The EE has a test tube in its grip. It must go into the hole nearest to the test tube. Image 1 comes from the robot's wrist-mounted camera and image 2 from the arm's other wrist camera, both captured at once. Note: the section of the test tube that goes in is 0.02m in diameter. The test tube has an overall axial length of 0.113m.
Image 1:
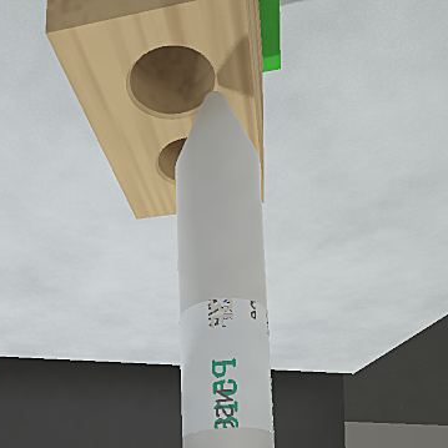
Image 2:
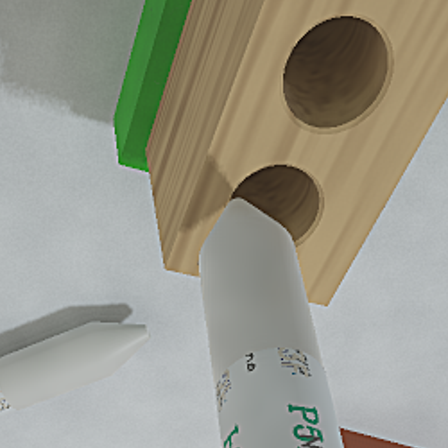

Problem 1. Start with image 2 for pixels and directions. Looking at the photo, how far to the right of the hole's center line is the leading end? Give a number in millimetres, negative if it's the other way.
-7.5
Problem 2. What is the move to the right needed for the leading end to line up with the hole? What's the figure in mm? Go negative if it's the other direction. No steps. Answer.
7.5
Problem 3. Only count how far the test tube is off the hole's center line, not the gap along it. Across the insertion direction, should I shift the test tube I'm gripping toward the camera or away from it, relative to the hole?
I should shift it away from the camera.
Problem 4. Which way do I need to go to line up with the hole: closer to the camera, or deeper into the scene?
Deeper into the scene.
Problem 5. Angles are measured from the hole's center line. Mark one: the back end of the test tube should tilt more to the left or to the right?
right
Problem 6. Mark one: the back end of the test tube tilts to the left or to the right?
left
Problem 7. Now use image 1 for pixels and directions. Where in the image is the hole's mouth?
(172, 85)
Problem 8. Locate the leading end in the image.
(214, 99)
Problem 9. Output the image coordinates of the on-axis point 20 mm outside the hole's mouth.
(171, 160)
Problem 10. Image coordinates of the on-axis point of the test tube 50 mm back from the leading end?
(222, 292)
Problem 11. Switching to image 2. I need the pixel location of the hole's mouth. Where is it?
(273, 211)
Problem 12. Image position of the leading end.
(237, 208)
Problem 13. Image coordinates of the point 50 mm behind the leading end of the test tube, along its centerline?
(266, 367)
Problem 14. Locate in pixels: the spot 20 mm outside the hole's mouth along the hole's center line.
(290, 266)
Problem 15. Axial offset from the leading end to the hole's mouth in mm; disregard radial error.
4.8 mm
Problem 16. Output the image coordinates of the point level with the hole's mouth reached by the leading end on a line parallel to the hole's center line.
(234, 196)
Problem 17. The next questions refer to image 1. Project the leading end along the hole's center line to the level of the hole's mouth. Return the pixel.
(214, 81)
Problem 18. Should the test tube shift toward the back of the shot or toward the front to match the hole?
Toward the back
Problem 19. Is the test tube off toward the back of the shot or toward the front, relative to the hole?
Toward the front
